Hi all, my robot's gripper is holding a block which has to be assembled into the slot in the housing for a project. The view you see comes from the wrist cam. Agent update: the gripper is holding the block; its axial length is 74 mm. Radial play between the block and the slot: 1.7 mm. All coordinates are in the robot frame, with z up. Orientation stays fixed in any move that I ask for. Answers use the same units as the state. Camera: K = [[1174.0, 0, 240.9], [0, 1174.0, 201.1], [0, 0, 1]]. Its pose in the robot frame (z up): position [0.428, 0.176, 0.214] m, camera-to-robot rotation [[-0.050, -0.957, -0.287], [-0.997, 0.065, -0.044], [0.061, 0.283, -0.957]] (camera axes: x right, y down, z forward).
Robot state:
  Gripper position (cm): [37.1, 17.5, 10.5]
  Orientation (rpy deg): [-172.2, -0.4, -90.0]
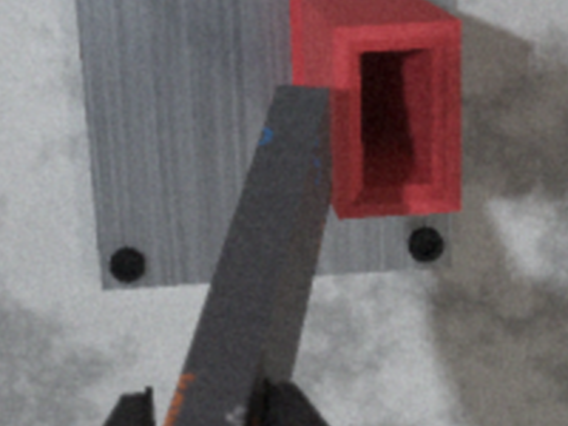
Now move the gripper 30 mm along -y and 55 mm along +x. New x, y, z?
[42.6, 14.5, 10.5]
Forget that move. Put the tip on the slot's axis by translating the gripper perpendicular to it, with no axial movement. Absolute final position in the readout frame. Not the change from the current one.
[37.1, 16.0, 10.5]
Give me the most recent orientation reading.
[-172.2, -0.4, -90.0]
